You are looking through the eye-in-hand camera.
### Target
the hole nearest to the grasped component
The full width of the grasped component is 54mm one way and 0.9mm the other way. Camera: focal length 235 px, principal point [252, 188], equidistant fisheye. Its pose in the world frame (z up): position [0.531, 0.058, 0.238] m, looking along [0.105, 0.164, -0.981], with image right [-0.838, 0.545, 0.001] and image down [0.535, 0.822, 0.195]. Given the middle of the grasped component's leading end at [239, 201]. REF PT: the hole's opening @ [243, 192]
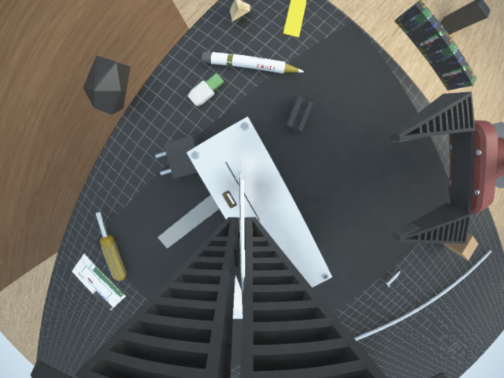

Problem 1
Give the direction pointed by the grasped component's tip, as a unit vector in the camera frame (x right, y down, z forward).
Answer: [-0.06, -0.19, 0.98]
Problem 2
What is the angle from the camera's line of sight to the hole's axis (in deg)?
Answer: 12 degrees
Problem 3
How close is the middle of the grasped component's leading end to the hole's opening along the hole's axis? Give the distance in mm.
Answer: Unclear from nearly end-on: roughly 25 to 45 mm. A side view would settle it.
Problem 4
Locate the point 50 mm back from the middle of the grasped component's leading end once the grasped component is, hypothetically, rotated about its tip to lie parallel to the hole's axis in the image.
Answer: [234, 229]
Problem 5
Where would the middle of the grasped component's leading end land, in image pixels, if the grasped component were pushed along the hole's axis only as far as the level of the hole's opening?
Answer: [242, 190]
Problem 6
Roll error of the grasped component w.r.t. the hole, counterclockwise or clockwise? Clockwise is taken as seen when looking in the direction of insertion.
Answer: clockwise
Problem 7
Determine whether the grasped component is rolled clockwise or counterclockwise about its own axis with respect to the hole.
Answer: clockwise
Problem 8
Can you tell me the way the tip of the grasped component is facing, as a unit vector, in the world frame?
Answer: [0.05, -0.03, -1.00]
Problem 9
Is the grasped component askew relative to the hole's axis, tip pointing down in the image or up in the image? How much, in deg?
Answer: 0 degrees
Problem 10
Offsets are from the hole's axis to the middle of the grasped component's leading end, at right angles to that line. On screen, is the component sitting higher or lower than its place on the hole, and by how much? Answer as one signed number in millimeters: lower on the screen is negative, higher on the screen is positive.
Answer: +1 mm
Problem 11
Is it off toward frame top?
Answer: Yes
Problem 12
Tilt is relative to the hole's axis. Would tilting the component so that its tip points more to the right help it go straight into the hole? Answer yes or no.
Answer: yes
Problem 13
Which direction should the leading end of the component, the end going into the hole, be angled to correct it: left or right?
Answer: right
